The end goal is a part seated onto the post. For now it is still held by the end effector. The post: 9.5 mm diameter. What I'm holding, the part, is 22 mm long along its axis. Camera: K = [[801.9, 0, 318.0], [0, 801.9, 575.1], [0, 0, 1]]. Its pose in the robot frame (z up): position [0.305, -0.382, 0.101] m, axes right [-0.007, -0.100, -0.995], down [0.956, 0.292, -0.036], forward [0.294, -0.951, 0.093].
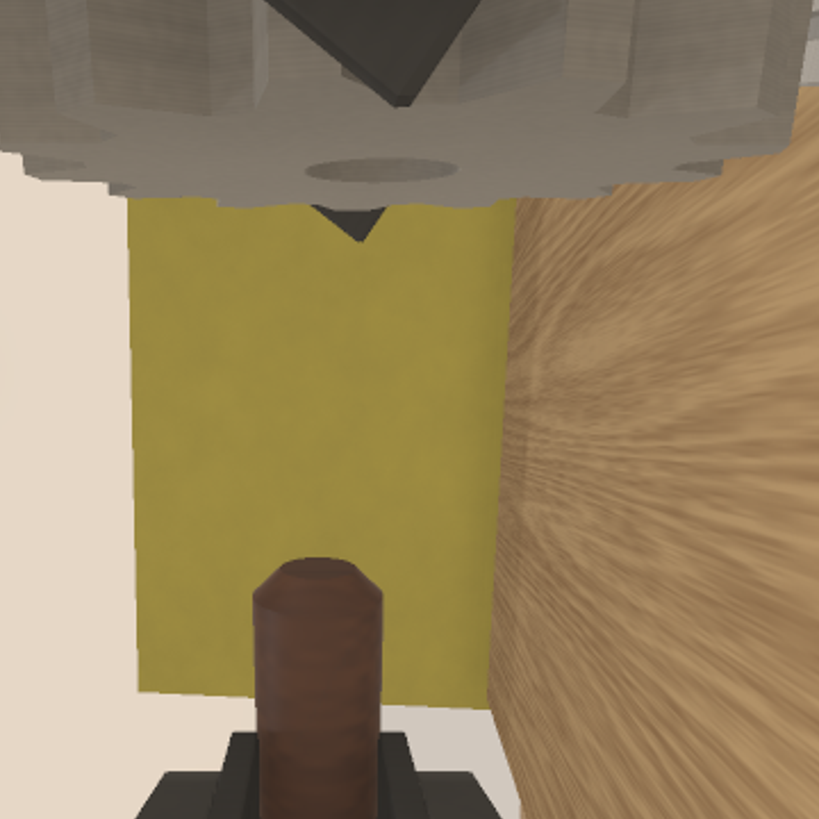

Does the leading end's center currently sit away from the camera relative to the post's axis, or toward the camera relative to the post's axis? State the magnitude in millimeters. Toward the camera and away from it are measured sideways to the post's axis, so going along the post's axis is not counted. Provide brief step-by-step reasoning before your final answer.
Leading end at (381, 171), post at (317, 567)
Gap along the axis ≈ 27.0 mm
Pushed straight on, it lands at (374, 539)
Its miss has a component of 28.3 px away from the camera
Scale that way ≈ 3.49 px/mm
Offset = 28.3 / 3.49 = 8.1 mm
So: Away, 8.1 mm

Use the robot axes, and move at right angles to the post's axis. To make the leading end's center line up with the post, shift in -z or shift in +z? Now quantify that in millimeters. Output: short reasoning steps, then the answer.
Move right ≈ -4.3 mm, along [-0.01, -0.06, -1.00]
Move away from the camera ≈ -8.1 mm, along [0.00, -1.00, 0.06]
z: -4.3 × -1.0 + -8.1 × 0.06 = 3.8 mm
So: +z, 3.8 mm

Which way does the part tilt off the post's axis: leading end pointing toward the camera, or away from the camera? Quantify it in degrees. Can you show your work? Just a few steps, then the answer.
If it were straight, the part would be seen about 100° from end-on
It's seen about 98° from end-on
Its back end leans 100 - 98 = 2° toward the camera, so its leading end points away from the camera
So: Away, 2°

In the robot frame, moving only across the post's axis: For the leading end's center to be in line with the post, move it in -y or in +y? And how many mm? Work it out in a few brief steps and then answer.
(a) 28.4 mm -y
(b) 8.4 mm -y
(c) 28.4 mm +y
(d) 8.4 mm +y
Move right ≈ -4.3 mm, along [-0.01, -0.06, -1.00]
Move away from the camera ≈ -8.1 mm, along [0.00, -1.00, 0.06]
y: -4.3 × -0.06 + -8.1 × -1.0 = 8.4 mm
So: d

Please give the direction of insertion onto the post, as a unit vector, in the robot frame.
[1.00, 0.00, -0.01]

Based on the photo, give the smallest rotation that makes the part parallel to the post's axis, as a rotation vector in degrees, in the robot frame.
[0, 0, 2]

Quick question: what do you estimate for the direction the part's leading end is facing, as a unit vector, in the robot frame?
[1.00, -0.03, -0.01]
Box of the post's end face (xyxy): [279, 557, 356, 578]
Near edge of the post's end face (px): (316, 579)
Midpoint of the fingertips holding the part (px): (458, 81)
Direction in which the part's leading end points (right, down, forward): [0.00, 0.95, 0.32]
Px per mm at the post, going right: 14.0
